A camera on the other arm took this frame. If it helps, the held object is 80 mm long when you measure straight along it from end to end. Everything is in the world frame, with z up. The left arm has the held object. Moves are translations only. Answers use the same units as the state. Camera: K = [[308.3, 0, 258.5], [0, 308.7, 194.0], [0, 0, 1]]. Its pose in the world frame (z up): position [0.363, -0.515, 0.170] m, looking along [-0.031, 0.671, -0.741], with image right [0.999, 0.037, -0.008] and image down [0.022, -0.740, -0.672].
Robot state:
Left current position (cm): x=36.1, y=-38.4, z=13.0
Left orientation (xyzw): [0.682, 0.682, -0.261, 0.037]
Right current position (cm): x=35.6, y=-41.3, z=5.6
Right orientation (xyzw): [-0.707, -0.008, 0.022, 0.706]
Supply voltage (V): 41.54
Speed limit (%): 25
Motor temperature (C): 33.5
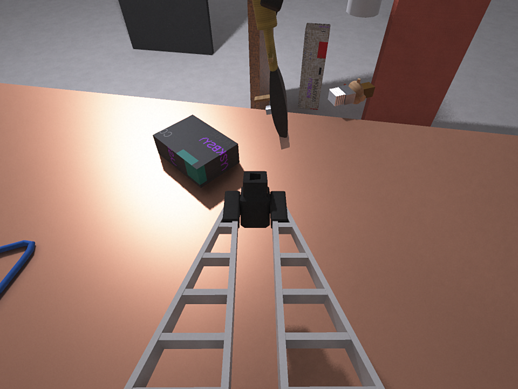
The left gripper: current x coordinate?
36.1

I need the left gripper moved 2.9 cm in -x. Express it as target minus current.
x=-2.9, y=0.0, z=0.0
